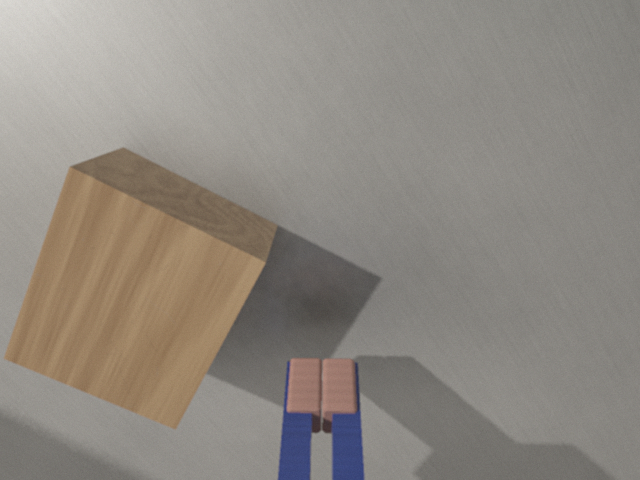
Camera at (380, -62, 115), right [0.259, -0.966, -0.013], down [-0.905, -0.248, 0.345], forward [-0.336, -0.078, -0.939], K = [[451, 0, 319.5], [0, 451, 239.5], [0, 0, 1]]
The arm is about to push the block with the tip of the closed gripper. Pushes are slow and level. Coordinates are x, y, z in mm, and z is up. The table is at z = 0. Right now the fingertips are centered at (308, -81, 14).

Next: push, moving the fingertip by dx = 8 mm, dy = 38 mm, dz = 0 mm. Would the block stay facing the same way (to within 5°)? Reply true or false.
true

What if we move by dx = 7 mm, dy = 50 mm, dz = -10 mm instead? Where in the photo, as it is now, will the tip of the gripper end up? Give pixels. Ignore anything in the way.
(151, 284)

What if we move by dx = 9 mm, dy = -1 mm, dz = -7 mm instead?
(335, 328)

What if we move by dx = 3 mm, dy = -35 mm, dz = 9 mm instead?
(460, 412)
